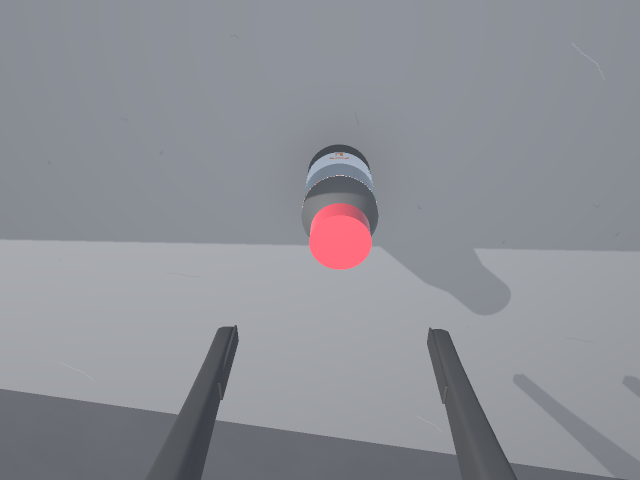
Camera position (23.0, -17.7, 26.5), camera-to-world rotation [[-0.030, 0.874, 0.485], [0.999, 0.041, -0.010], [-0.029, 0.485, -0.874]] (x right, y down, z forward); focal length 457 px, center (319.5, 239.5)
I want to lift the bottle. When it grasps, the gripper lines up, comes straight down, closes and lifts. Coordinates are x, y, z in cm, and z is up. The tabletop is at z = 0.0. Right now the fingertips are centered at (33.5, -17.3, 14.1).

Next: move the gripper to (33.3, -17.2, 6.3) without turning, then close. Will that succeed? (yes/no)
yes
